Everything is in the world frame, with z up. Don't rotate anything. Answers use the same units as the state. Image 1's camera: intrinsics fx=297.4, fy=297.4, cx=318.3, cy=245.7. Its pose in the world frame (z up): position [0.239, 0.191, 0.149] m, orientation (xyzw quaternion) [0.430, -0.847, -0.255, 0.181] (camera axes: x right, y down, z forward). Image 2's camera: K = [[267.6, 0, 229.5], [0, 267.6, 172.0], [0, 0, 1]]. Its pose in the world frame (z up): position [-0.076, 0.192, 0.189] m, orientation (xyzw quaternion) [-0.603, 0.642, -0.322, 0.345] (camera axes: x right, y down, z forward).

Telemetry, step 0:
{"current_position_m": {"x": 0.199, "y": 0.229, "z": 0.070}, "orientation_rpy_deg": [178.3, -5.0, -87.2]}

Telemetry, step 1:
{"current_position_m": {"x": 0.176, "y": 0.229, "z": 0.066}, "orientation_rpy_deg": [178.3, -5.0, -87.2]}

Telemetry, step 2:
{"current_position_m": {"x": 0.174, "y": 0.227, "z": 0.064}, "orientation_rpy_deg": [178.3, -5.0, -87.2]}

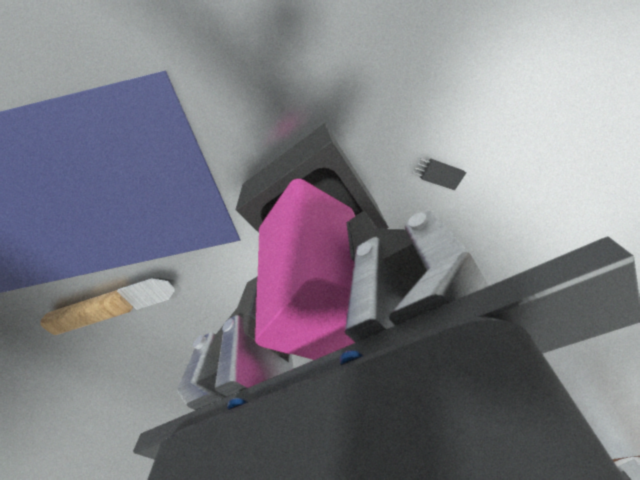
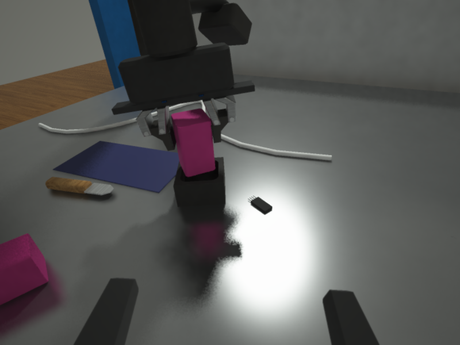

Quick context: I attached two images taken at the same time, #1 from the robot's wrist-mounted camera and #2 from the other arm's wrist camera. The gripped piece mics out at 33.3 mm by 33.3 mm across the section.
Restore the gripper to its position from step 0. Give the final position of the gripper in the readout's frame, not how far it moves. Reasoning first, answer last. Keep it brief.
Now at {"x": 0.174, "y": 0.227, "z": 0.064}
Move by {"x": 0.025, "y": 0.002, "z": 0.006}
x: 0.174 + 0.025 = 0.199
y: 0.227 + 0.002 = 0.229
z: 0.064 + 0.006 = 0.070
Answer: {"x": 0.199, "y": 0.229, "z": 0.070}

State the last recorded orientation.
[178.3, -5.0, -87.2]

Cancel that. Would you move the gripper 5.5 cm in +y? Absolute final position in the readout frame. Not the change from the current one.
{"x": 0.174, "y": 0.282, "z": 0.064}
